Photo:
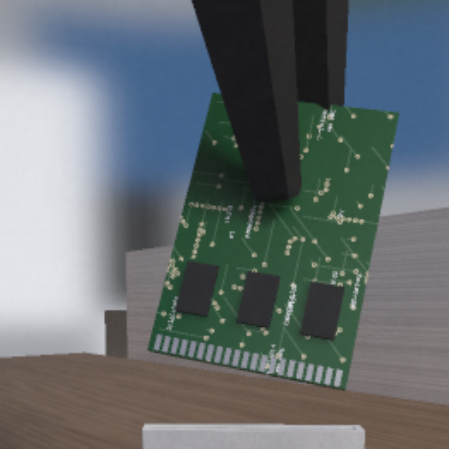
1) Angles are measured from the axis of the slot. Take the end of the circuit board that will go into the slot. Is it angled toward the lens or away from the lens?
Toward the lens
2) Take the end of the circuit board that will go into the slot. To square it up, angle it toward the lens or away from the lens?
Away from the lens
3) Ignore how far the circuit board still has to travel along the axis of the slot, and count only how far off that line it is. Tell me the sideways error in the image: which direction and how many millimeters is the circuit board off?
Left, 2 mm
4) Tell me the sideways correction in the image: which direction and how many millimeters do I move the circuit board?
Right, 2 mm
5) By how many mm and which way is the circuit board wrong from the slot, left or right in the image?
2 mm left
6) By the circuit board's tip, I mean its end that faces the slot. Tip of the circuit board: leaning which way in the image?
Left
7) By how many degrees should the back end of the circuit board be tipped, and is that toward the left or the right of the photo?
11.5°, toward the left.
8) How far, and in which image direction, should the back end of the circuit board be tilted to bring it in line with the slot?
11.5° to the left
